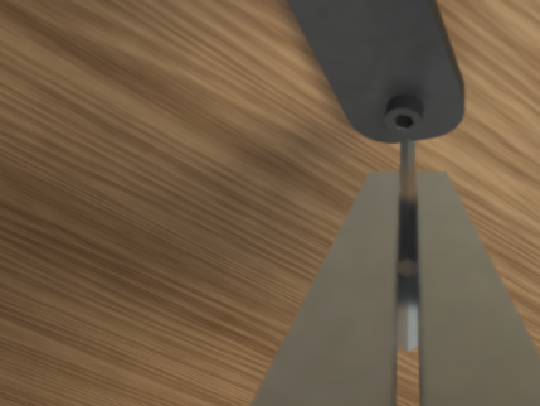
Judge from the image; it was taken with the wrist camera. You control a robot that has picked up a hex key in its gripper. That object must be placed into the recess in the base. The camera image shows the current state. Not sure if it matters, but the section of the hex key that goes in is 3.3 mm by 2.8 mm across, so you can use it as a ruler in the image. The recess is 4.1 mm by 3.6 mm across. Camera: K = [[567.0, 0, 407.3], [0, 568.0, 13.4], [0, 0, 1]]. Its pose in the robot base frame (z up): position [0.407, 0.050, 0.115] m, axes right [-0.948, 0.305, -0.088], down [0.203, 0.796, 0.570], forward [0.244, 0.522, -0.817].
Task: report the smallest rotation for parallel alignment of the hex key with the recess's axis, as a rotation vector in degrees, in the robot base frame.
[-14, 10, 0]

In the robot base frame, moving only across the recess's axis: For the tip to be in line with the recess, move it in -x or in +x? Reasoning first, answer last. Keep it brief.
Move right ≈ -1.4 mm, along [-0.92, 0.39, 0.00]
Move away from the camera ≈ 0.4 mm, along [0.39, 0.92, 0.00]
x: -1.4 × -0.92 + 0.4 × 0.39 = 1.4 mm
Final answer: +x

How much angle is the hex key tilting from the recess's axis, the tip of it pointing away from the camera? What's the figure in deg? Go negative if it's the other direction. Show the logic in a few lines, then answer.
If it were straight, the hex key would be seen about 48° from end-on
It's seen about 32° from end-on
Its back end leans 48 - 32 = 16° toward the camera, so its tip points away from the camera
Final answer: 16

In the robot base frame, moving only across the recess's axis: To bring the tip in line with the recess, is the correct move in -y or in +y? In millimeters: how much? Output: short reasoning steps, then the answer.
Move right ≈ -1.4 mm, along [-0.92, 0.39, 0.00]
Move away from the camera ≈ 0.4 mm, along [0.39, 0.92, 0.00]
y: -1.4 × 0.39 + 0.4 × 0.92 = -0.2 mm
Final answer: 0.2 mm -y

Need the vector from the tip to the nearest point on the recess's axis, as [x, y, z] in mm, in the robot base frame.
[1.4, -0.2, 0.0]

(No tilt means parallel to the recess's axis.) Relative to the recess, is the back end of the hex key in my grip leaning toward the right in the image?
Yes

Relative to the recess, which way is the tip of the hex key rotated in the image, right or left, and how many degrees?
Left, 3 degrees

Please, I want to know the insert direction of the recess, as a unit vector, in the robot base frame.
[0.00, 0.00, -1.00]

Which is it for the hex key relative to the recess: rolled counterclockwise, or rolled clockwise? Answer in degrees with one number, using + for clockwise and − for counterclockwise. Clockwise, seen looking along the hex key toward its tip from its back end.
17

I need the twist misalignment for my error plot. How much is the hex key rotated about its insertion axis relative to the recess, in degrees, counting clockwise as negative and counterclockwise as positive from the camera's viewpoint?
-17°

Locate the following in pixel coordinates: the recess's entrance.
(403, 122)

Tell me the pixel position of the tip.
(407, 146)

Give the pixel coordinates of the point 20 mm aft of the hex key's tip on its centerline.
(407, 213)

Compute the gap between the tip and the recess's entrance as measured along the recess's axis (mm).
6.5

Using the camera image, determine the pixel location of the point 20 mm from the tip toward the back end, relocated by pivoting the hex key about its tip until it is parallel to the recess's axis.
(397, 238)

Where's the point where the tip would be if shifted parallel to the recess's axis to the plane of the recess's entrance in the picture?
(410, 121)

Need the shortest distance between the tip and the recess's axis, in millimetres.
1.5
